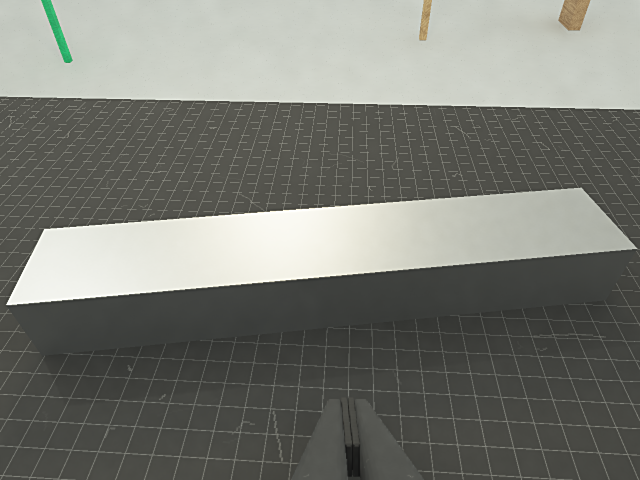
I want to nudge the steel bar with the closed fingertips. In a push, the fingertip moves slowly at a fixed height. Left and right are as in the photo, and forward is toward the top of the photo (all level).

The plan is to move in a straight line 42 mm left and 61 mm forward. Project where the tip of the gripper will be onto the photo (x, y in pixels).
(235, 267)

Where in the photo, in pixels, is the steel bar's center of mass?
(331, 265)

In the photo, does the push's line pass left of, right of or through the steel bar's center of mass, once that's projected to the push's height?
Left of it

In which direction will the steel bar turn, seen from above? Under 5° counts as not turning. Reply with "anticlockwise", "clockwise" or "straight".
clockwise
